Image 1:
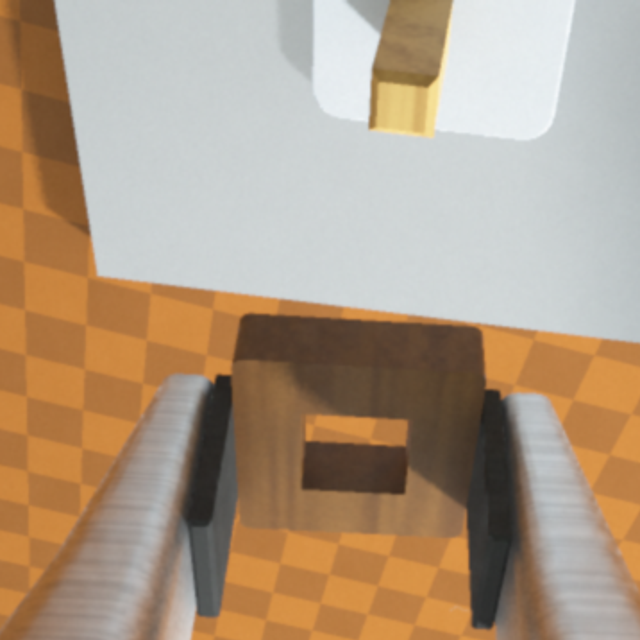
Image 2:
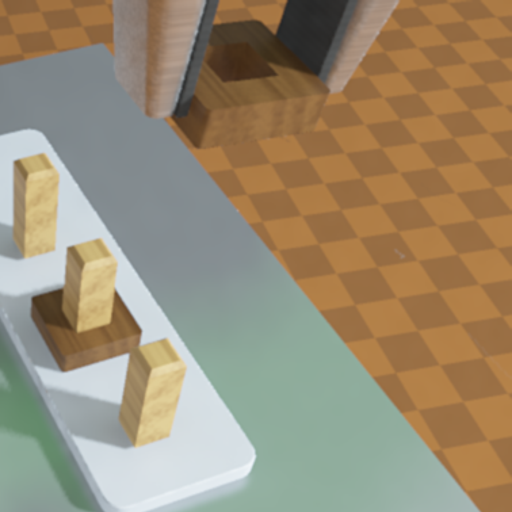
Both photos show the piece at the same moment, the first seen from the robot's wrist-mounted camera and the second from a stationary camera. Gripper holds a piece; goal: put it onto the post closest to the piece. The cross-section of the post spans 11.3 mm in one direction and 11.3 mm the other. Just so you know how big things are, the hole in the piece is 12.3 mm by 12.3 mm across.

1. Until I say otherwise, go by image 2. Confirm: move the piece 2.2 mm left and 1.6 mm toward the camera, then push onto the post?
No. Swing the piece's tail end 5° left and 4° toward the camera, pivoting on its leading end. Then make that move, and slide it straight on.
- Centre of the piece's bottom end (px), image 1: (357, 407)
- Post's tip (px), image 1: (402, 108)
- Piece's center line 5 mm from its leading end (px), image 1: (356, 436)
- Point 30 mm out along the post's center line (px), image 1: (379, 207)
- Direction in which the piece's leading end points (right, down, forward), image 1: [0.00, -0.70, 0.71]
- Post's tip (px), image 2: (159, 353)
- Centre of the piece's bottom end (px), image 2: (223, 101)
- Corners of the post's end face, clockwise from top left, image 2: (138, 347), (166, 338), (180, 360), (152, 369)
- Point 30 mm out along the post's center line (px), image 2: (177, 268)
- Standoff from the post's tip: 72.5 mm
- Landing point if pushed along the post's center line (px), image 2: (168, 350)
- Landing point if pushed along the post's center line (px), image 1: (418, 109)
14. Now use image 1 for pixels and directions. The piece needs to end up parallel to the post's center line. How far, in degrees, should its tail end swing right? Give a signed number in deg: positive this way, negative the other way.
-6
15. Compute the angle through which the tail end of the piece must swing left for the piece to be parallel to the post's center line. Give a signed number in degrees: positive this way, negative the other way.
+6
